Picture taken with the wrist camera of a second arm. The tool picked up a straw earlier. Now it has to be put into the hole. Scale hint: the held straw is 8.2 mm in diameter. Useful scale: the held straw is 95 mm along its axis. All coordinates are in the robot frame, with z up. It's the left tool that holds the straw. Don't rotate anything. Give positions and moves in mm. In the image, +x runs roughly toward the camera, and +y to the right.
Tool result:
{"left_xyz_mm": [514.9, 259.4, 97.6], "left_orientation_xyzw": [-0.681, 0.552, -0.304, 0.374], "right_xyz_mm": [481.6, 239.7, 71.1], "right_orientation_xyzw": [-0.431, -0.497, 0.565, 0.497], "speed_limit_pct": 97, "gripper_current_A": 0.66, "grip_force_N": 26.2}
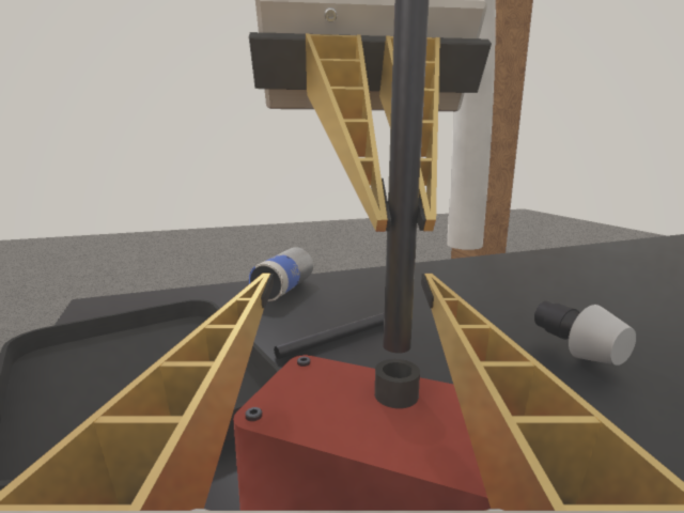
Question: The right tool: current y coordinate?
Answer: 239.7 mm
